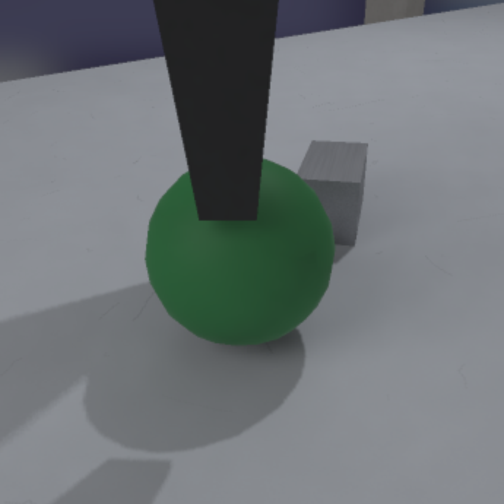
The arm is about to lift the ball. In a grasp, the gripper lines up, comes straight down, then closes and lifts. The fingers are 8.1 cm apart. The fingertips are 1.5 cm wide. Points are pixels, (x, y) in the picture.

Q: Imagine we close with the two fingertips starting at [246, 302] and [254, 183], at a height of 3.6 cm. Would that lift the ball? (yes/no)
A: yes
